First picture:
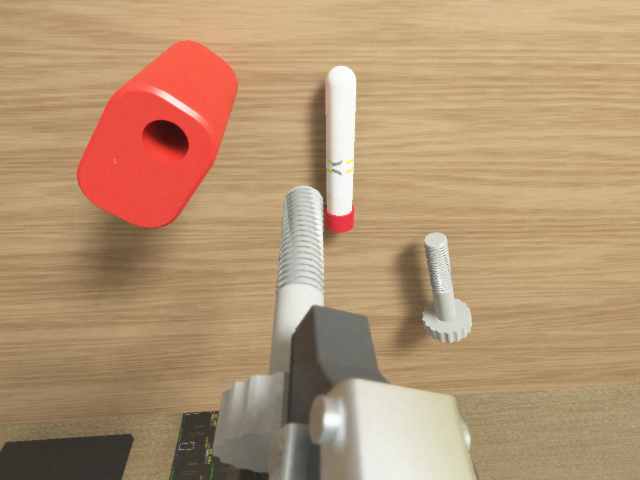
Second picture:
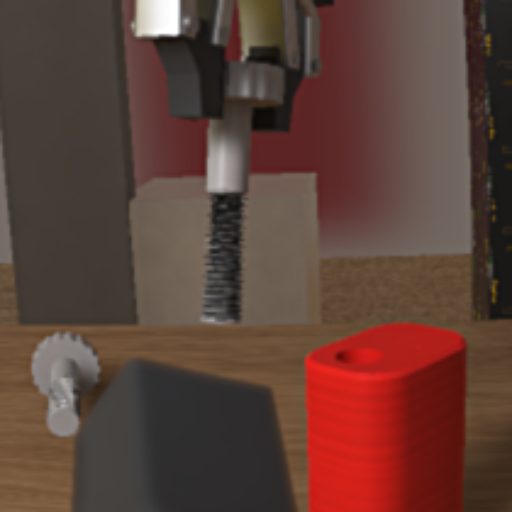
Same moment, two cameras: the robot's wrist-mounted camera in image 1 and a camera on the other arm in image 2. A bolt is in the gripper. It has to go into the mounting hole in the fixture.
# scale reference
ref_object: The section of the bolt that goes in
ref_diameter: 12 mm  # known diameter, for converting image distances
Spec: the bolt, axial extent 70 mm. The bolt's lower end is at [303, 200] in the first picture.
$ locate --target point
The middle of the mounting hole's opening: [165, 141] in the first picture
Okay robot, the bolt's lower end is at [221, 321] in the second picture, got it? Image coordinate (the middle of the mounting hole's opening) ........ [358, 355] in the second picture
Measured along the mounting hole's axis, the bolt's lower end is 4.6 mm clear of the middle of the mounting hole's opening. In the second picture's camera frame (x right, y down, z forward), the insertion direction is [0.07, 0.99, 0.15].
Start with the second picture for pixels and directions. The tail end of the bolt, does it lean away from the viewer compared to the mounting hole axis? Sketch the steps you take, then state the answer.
If it were straight, the bolt would be seen about 74° from end-on
It's seen about 84° from end-on
Its tail end leans 84 - 74 = 10° away from the viewer, so its tip points toward the viewer
=> Yes
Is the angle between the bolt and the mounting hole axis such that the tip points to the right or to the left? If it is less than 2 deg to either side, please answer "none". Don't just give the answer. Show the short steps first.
Tip at [221, 321]
50 mm back along its center line: [229, 140]
If it were straight, that would be at [210, 140]
The difference has a component of 17.2 px to the right
At about 3.68 px/mm, that's 17.2 / 3.68 = 4.7 mm
Its tail end leans asin(4.7 / 50) = 5° that way, so its tip points to the left
=> Left
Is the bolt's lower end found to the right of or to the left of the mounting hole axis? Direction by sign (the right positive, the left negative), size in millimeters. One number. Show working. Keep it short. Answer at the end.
Tip at [221, 321], mounting hole at [358, 355]
Gap along the axis ≈ 4.6 mm
Pushed straight in, it lands at [222, 337]
Its miss has a component of 135.8 px to the left
Scale that way ≈ 3.76 px/mm
Offset = 135.8 / 3.76 = 36.1 mm
=> -36.1
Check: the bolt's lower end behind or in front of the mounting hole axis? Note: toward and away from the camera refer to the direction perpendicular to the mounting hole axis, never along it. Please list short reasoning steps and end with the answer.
The second picture: tip at [221, 321], mounting hole at [358, 355]
The first picture: tip at [303, 200], mounting hole at [165, 141]
Let g be the gap along the axis, d the offset away from the second picture's camera, and s the offset to the right in the second picture
s ≈ -36.1 mm
In the second picture it looks 10.3 mm out along the axis: 0.95 g + 0.31 d + 0.02 s = 10.3
In the first picture it looks 40.8 mm across the axis (right is positive): 0.71 d - 0.7 s = 40.8
Solving: g = 4.5 mm, d = 21.9 mm
=> Behind
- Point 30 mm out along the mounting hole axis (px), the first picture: [132, 195]
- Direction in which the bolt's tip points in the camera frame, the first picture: [0.00, -0.73, 0.68]
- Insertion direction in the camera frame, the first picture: [-0.08, -0.59, 0.80]
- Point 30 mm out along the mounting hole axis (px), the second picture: [356, 240]
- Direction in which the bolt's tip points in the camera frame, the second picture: [-0.04, 1.00, -0.01]
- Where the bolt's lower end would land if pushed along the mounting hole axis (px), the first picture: [303, 192]
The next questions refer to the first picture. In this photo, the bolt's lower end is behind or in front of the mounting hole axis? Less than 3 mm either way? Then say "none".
Behind
